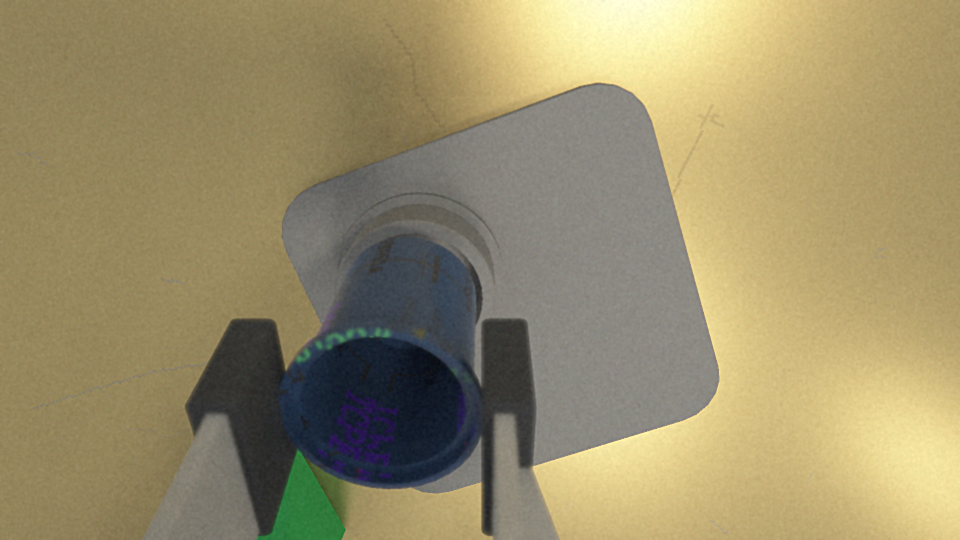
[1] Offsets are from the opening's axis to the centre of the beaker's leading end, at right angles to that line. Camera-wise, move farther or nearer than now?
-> Farther
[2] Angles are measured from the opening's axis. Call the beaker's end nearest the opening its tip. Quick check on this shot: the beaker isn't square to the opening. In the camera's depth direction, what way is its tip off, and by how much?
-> Toward the camera, 9°
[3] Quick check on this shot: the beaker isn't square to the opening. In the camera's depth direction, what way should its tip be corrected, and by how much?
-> Away from the camera, 9°
